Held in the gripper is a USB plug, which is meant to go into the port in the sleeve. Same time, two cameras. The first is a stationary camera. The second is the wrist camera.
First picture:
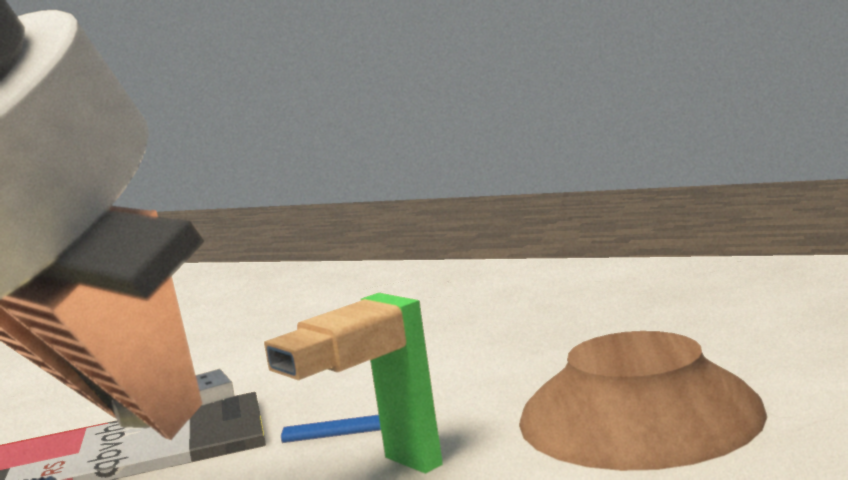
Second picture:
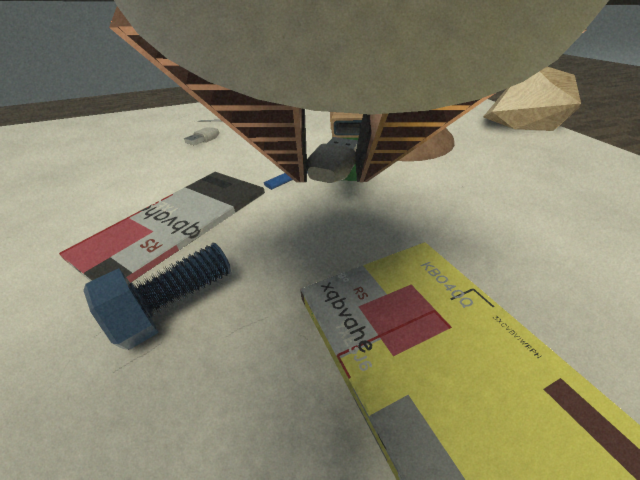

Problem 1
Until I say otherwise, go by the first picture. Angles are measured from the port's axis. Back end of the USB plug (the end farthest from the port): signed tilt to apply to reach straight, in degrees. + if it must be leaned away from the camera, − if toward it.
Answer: -13°

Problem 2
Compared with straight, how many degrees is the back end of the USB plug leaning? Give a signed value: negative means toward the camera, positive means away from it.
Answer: +13°

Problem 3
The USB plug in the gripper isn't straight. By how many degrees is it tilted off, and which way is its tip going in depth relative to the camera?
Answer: 13°, tip toward the camera

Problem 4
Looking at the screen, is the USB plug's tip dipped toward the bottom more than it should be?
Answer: Yes

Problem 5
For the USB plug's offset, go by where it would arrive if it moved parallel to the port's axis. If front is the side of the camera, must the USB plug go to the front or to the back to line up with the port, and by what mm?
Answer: To the front, 0.7 mm.

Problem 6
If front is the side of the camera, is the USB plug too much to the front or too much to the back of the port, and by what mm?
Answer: Too much to the back, 0.7 mm.

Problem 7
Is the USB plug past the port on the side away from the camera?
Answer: Yes
